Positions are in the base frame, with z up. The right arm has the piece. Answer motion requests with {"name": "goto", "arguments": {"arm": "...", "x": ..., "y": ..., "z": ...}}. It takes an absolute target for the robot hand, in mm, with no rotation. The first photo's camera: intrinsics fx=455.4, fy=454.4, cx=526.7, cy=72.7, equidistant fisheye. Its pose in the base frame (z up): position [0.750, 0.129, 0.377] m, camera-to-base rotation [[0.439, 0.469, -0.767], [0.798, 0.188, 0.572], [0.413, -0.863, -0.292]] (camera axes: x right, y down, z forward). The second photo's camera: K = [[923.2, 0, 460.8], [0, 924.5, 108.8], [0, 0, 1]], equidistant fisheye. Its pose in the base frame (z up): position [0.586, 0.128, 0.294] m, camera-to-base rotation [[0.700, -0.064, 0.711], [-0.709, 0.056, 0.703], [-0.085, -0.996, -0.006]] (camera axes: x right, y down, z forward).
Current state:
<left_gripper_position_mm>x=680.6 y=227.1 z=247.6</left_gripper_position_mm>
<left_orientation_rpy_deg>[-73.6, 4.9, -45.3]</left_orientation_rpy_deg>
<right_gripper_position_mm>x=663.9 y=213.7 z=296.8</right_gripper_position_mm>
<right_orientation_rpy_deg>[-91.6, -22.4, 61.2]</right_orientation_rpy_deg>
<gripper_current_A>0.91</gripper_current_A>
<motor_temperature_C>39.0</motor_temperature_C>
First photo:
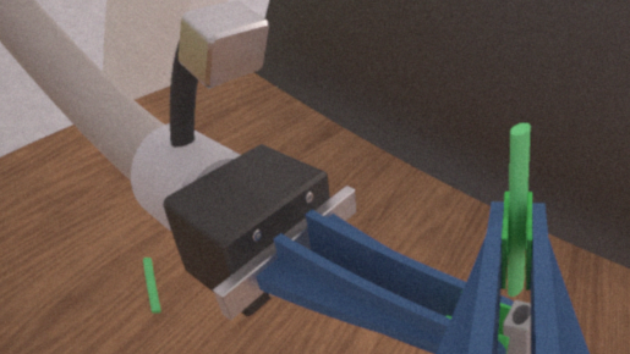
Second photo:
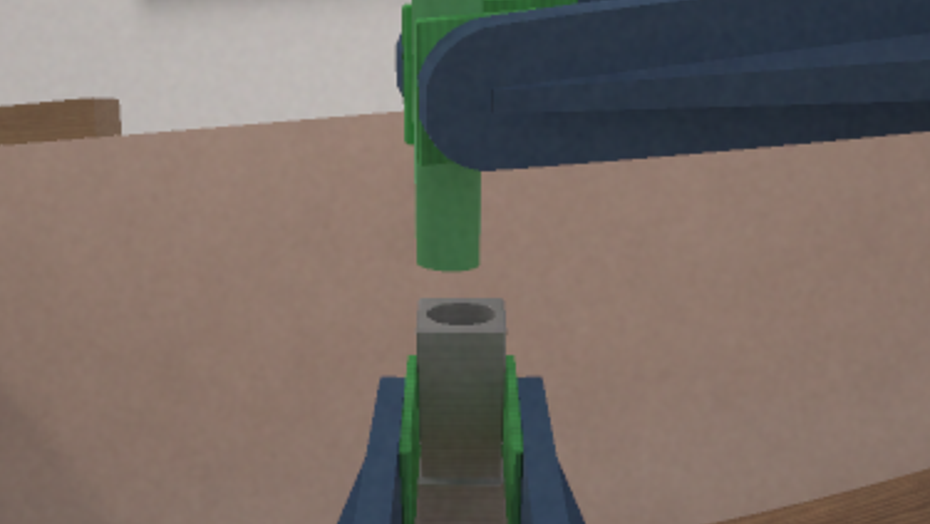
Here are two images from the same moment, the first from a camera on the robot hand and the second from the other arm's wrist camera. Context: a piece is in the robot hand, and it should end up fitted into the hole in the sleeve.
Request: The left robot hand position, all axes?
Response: x=680.6 y=227.1 z=247.6
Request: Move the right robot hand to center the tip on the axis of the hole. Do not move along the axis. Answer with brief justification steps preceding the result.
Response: Now at x=663.9 y=213.7 z=296.8
Move by x=3.1 y=0.4 z=0.9
x: 663.9 + 3.1 = 667.0
y: 213.7 + 0.4 = 214.1
z: 296.8 + 0.9 = 297.7
So: {"name": "goto", "arguments": {"arm": "right", "x": 667.0, "y": 214.1, "z": 297.7}}
